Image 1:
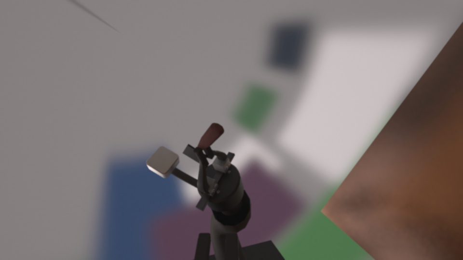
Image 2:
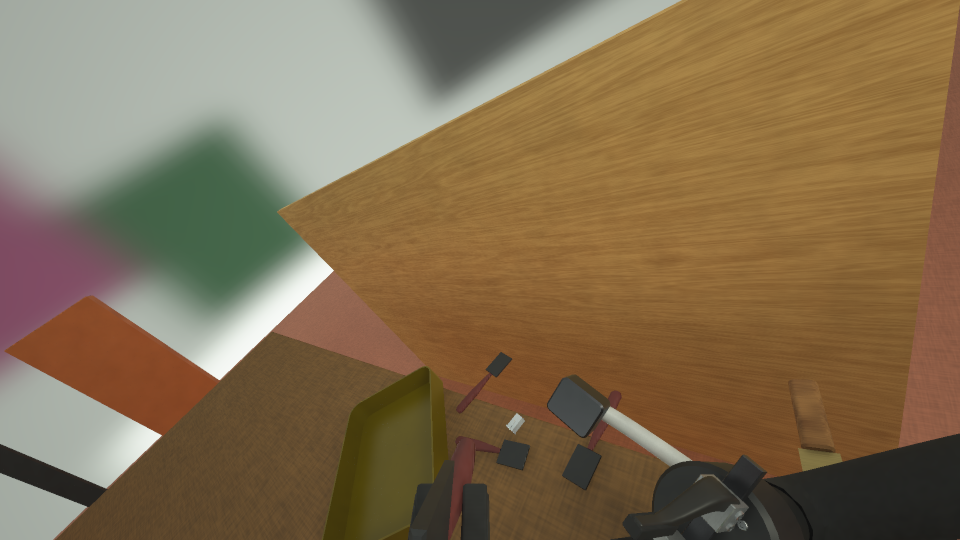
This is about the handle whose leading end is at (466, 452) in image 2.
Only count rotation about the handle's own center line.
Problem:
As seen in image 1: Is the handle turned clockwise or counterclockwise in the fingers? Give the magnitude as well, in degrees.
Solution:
Counterclockwise, 4°
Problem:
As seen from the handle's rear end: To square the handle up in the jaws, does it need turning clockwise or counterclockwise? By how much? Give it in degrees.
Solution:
Counterclockwise, 4°
